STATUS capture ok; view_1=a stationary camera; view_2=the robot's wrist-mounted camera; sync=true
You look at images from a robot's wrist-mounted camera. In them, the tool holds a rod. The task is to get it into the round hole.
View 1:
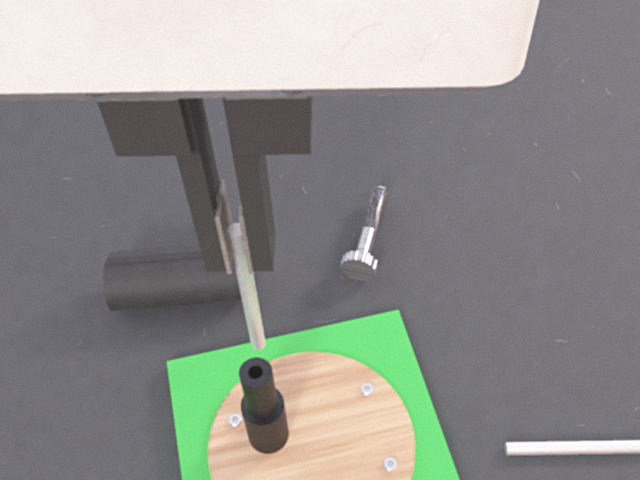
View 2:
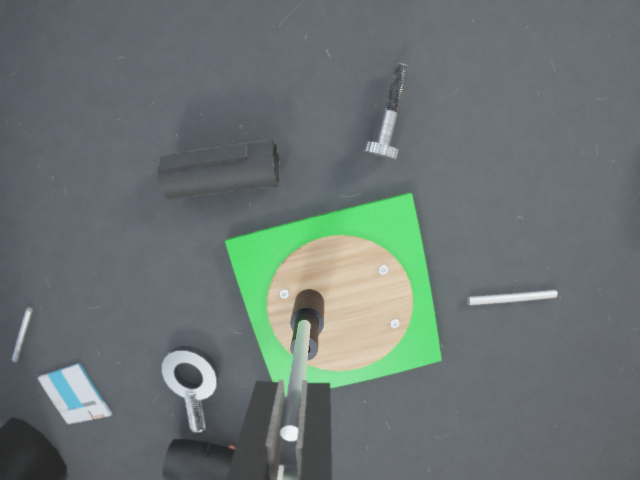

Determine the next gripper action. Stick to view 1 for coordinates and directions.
Shift the rod 2 mm to the left and 9 mm nearer to the camera. Then push it straight in.
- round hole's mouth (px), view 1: [255, 372]
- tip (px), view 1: [258, 343]
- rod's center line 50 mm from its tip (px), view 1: [238, 242]
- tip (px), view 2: [304, 325]
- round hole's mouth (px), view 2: [304, 349]
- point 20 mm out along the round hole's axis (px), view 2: [300, 380]
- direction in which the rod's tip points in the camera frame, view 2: [0.00, -0.19, 0.98]
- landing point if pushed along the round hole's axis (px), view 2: [304, 325]
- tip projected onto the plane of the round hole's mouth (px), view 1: [258, 343]
